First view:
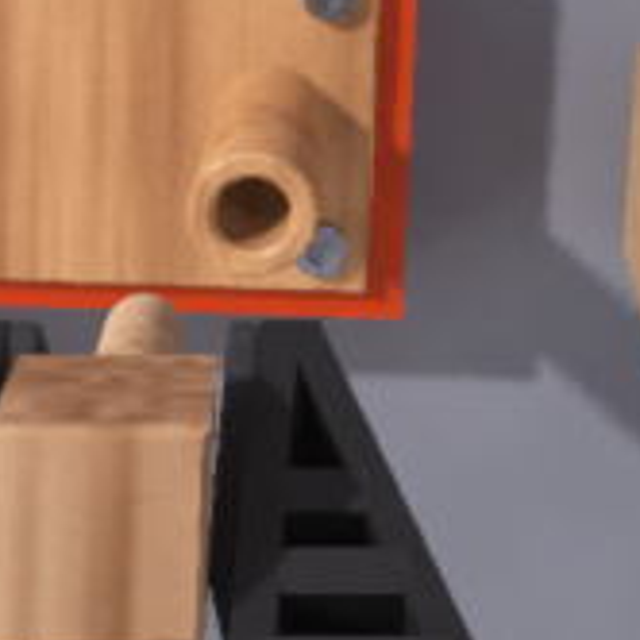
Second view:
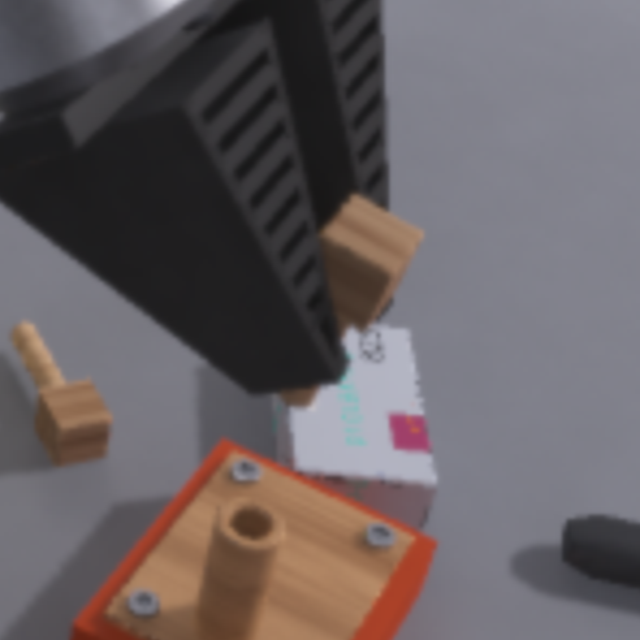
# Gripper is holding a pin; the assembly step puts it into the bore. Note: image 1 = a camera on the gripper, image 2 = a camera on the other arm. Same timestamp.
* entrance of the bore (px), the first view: (252, 216)
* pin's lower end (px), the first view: (144, 332)
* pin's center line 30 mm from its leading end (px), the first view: (110, 476)
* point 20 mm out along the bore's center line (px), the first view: (232, 308)
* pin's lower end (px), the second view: (295, 394)
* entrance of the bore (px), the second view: (250, 521)
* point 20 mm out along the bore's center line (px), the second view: (269, 440)
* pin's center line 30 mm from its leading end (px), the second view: (353, 274)
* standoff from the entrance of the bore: 2.63 cm
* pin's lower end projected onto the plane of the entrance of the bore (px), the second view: (269, 502)
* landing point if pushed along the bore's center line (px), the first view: (184, 207)
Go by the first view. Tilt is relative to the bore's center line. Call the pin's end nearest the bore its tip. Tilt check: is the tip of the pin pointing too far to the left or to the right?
left
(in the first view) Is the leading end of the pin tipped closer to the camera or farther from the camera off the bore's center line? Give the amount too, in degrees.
farther, 10°
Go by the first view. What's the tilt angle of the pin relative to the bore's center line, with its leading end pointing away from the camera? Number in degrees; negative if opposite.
+10
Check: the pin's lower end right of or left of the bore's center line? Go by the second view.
right
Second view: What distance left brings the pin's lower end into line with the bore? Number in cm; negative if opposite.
+0.24
